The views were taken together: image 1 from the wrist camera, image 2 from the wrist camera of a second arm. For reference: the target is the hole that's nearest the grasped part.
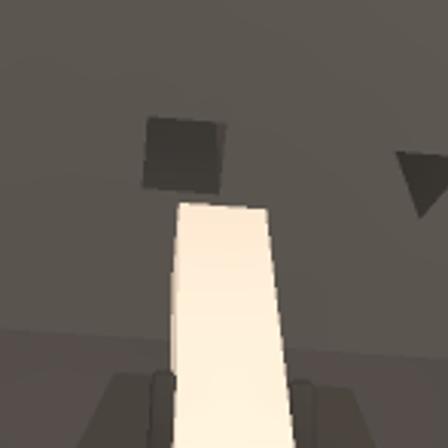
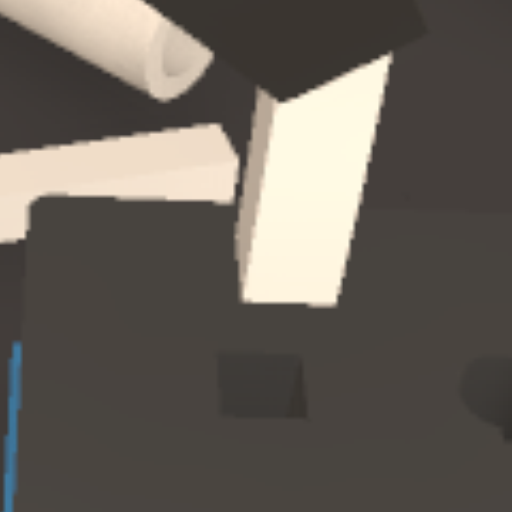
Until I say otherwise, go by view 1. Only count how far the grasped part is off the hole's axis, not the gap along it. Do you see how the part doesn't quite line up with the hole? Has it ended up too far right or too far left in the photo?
It's ended up too far right.
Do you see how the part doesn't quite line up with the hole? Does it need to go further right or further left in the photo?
It needs to go further left.
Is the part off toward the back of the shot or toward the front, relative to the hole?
Toward the back
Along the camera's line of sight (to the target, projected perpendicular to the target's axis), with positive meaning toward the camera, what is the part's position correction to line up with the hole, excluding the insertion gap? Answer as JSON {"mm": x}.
{"mm": 1.5}
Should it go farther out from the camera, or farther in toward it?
Farther in toward the camera, 1.5 mm.
